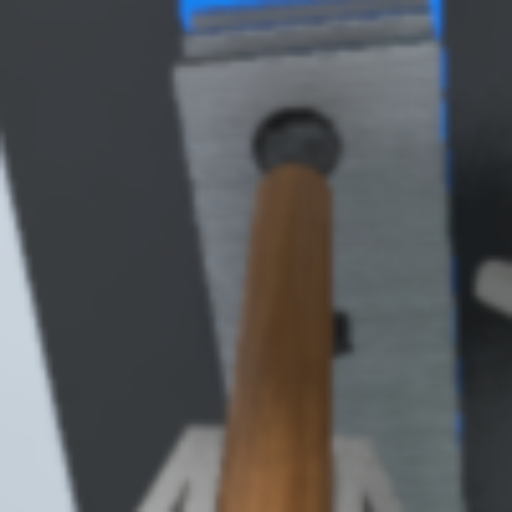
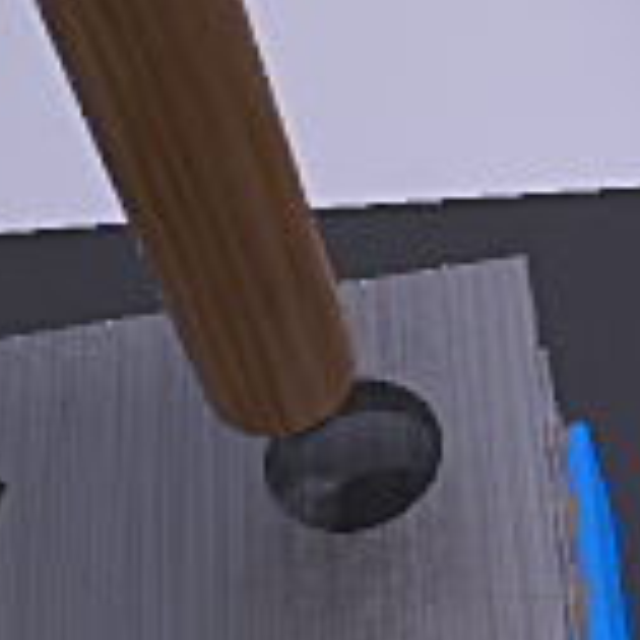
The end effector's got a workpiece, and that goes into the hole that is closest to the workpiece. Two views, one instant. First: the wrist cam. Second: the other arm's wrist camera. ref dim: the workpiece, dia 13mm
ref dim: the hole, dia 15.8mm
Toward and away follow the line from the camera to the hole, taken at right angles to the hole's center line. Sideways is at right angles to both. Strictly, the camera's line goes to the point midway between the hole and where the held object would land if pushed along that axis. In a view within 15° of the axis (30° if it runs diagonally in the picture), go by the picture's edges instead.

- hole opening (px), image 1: (296, 148)
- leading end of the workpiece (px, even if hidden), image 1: (293, 196)
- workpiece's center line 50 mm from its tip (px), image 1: (283, 369)
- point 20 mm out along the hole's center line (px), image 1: (292, 202)
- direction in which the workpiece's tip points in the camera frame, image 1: [0.05, -0.49, 0.87]
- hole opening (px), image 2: (352, 454)
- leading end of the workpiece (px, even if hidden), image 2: (282, 378)
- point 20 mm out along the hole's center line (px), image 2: (300, 315)
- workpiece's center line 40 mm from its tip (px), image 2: (155, 40)
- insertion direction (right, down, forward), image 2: [0.11, 0.57, 0.82]
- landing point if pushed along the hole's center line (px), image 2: (313, 455)
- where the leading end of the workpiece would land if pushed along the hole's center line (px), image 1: (296, 166)
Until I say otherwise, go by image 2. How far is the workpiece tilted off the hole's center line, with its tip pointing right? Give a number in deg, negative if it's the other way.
0
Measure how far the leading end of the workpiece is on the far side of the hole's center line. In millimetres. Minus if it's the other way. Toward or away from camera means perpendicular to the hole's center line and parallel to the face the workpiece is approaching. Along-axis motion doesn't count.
1.4
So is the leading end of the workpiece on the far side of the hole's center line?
yes
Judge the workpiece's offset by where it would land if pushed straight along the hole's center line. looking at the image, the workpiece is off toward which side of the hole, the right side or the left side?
the left side
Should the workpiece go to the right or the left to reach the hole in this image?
The right
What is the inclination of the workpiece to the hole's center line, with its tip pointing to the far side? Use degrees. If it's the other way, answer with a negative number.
0
